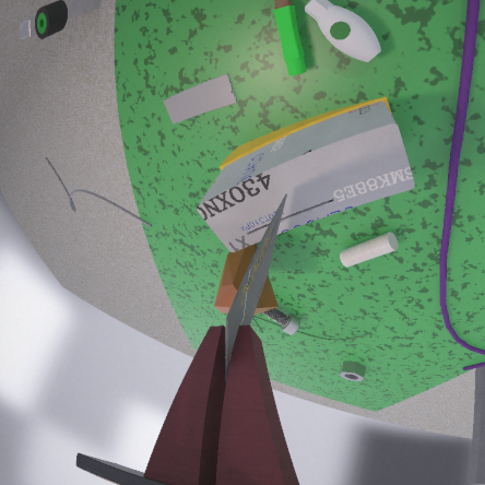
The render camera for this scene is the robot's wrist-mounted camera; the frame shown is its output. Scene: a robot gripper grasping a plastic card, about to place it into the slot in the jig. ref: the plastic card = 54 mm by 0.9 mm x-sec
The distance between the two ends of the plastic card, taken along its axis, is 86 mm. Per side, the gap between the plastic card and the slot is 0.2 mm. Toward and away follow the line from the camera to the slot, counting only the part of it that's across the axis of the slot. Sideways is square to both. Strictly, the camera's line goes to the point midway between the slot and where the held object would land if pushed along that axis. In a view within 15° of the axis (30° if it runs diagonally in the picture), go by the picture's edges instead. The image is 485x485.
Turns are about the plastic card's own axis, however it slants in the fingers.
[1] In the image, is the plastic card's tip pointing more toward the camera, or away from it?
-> away

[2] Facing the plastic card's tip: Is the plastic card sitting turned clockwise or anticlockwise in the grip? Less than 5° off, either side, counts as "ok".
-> anticlockwise
